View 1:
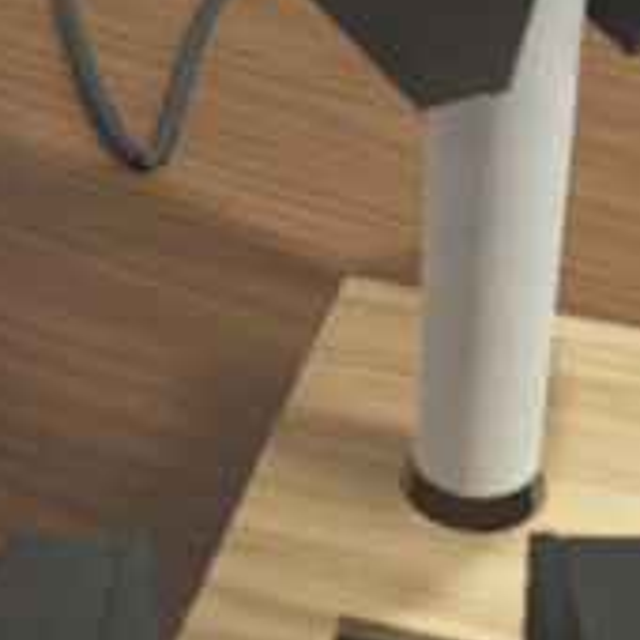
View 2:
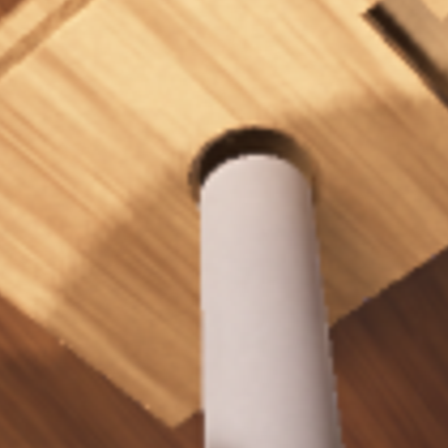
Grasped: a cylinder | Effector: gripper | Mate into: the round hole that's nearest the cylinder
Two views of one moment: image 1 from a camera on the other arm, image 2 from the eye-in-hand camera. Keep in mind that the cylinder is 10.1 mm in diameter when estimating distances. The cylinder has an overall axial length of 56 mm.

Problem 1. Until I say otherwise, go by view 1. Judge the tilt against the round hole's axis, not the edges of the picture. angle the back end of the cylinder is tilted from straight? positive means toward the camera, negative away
+3°
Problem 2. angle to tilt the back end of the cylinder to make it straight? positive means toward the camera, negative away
-3°
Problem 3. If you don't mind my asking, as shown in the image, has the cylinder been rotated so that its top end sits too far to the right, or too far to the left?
Its top end sits 2° too far to the left.
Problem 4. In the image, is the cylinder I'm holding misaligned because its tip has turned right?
Yes
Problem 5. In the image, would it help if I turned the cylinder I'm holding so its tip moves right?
No
